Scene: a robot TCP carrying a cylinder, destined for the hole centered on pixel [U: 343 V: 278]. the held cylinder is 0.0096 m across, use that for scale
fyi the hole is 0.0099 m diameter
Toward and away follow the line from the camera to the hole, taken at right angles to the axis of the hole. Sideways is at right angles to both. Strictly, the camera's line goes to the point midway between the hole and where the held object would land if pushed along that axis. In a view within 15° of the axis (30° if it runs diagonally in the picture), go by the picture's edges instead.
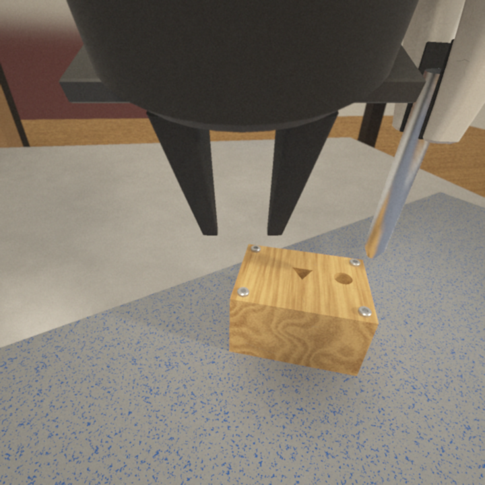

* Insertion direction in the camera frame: [-0.03, 0.84, 0.54]
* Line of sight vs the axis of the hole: 53°
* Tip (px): (371, 255)
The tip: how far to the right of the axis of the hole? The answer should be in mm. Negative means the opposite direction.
9.7
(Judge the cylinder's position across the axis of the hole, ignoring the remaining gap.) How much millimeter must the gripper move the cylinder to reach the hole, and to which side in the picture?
9.7 mm to the left
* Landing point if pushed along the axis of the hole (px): (361, 284)
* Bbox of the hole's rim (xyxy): [333, 272, 352, 284]
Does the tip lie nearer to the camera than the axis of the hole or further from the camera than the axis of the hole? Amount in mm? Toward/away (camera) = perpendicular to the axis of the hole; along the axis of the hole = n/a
0.5 mm nearer
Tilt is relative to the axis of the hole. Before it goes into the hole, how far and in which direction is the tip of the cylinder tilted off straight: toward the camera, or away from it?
8° away from the camera
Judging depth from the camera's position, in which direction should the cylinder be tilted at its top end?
Away from the camera's position
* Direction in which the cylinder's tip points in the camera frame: [0.01, 0.76, 0.65]
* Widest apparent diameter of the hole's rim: 19 px
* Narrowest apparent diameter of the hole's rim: 11 px
